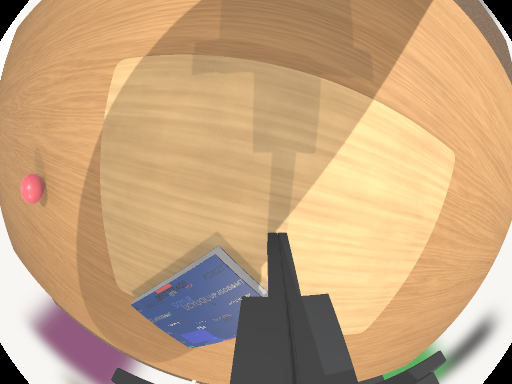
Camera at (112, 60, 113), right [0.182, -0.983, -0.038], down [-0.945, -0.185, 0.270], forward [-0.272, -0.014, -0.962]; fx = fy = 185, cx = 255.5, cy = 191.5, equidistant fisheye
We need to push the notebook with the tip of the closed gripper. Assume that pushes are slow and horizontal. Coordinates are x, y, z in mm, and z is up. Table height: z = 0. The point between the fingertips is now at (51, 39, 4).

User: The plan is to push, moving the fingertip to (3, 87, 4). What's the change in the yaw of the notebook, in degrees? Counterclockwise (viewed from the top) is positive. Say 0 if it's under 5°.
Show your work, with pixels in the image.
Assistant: The push goes from (276, 239) to (203, 277).
In the image, it goes mostly left.
The center of mass is at (199, 313).
The push's line passes above the center of mass.
Pushing left, above the center of mass, turns it counterclockwise.
Answer: 12
